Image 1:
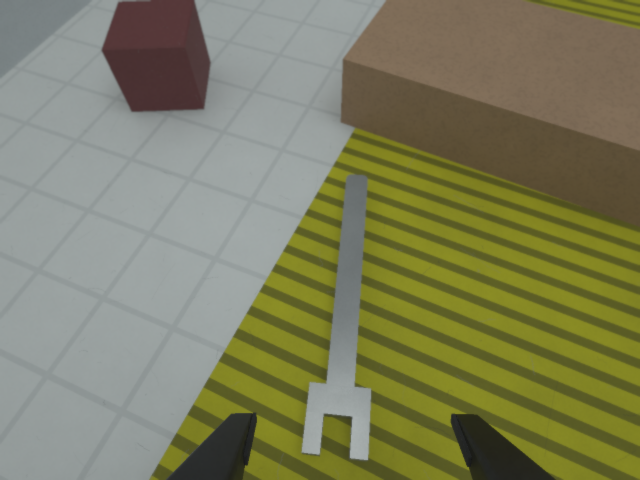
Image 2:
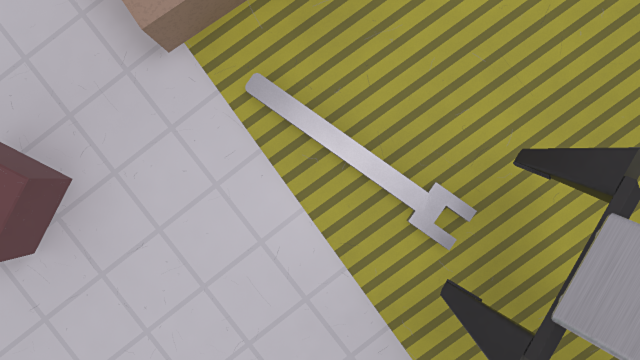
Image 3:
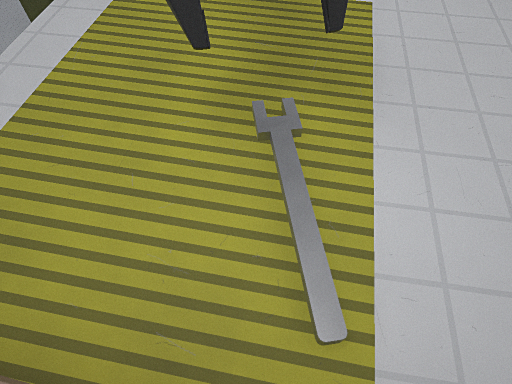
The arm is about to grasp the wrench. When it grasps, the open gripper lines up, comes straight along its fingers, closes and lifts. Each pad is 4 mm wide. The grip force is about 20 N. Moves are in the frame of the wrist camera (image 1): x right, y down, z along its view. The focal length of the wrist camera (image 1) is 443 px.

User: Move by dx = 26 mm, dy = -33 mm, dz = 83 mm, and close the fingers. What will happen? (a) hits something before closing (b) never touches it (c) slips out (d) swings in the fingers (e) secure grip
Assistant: e

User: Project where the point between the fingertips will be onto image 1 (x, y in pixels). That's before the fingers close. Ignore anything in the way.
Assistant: (388, 300)

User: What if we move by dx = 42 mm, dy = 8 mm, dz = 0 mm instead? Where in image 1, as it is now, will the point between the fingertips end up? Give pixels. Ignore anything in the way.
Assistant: (463, 438)

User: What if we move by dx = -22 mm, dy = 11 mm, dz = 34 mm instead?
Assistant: (298, 411)
